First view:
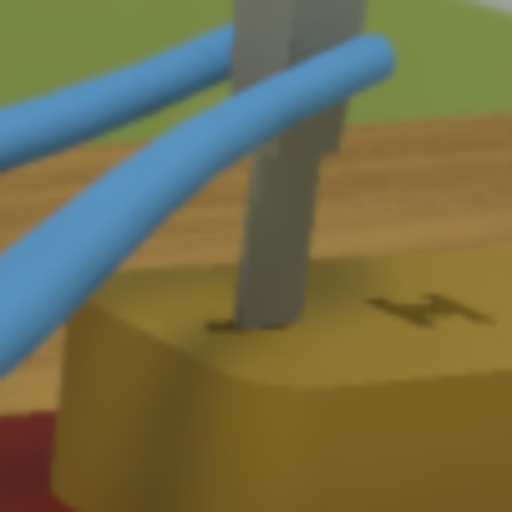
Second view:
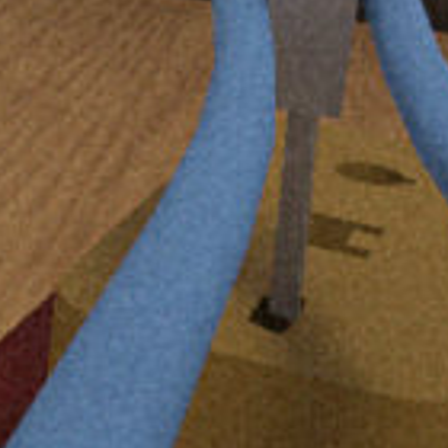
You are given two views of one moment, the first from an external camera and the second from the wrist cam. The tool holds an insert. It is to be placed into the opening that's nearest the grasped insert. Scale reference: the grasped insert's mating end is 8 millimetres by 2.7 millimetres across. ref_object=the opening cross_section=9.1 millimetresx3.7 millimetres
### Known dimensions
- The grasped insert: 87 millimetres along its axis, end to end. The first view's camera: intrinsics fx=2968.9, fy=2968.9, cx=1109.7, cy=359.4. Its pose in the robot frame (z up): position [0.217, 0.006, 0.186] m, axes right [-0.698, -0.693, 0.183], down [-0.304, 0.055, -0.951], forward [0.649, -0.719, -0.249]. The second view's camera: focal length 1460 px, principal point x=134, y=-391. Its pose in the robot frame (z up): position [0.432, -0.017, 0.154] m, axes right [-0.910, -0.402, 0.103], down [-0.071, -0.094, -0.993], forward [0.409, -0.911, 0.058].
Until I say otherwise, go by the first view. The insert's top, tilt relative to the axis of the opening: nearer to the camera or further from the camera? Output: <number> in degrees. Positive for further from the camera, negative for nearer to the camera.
0

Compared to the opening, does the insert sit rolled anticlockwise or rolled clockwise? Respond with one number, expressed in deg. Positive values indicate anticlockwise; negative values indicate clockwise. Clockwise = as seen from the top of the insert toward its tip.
9

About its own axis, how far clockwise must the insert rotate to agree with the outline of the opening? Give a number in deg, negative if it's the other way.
9

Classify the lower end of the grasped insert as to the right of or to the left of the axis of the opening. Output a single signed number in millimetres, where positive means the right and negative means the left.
2.0

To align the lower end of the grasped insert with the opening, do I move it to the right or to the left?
left

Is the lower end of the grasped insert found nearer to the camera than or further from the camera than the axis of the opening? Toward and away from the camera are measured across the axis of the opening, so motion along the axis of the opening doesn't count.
further

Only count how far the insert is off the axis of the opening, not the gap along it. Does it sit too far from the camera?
Yes.
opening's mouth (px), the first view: x=242, y=324
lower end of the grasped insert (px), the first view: x=263, y=323
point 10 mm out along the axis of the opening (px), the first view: x=253, y=227
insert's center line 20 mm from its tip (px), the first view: x=285, y=128
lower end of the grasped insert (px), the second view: x=285, y=302
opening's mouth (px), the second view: x=275, y=311
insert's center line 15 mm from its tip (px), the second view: x=301, y=135
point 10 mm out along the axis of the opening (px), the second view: x=286, y=197
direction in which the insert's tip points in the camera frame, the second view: [-0.10, 0.99, -0.06]
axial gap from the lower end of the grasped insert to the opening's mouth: 0.2 mm
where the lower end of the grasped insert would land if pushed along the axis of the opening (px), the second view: x=285, y=304
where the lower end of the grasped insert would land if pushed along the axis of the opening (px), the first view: x=262, y=324

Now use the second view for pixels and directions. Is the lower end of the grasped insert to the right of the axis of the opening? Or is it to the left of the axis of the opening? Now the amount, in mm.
right, 0.9 mm

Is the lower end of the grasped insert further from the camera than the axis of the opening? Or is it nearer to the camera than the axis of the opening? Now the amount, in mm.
further, 1.9 mm

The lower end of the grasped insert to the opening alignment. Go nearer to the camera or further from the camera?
nearer
